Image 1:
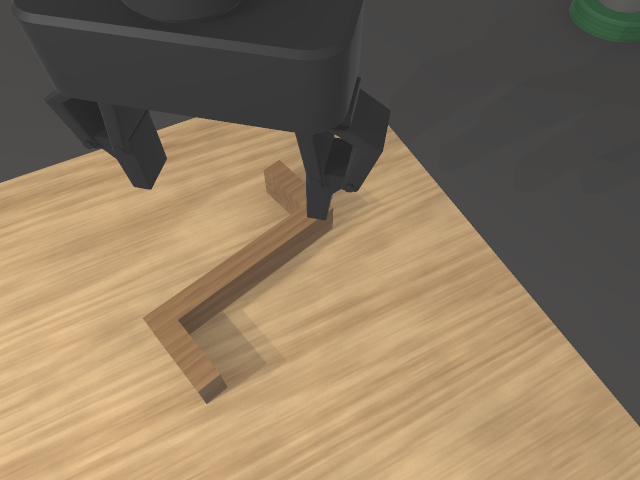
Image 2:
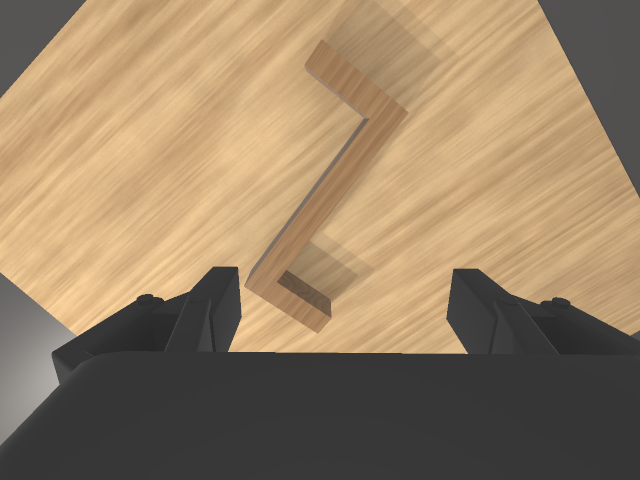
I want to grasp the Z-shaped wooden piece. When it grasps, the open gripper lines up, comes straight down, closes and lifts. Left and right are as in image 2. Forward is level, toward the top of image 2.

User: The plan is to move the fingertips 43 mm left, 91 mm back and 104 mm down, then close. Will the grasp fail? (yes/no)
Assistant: yes

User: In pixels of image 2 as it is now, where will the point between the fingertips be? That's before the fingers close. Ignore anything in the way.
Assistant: (275, 336)

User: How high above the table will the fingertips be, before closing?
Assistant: 17 mm
